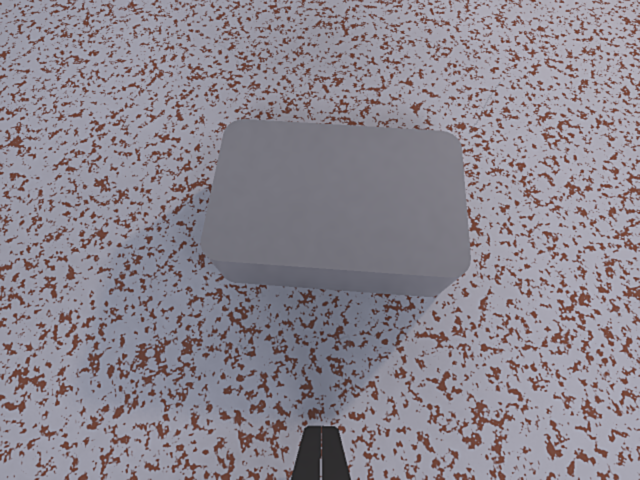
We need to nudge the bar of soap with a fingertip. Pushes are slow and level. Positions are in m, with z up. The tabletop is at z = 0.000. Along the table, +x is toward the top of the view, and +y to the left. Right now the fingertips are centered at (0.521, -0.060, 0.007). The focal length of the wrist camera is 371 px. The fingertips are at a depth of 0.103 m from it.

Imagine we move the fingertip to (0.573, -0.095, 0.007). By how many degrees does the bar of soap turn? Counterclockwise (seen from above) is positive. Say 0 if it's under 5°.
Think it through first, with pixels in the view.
The push goes from (321, 435) to (426, 258).
In the view, it goes mostly up.
The center of mass is at (336, 208). Projected to the push's height, it's at (336, 213).
The push's line passes right of the center of mass.
Pushing up, right of the center of mass, turns it counterclockwise.
Answer: 16

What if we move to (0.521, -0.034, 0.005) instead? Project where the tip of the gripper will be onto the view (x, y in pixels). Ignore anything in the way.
(230, 434)

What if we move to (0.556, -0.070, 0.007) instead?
(352, 311)
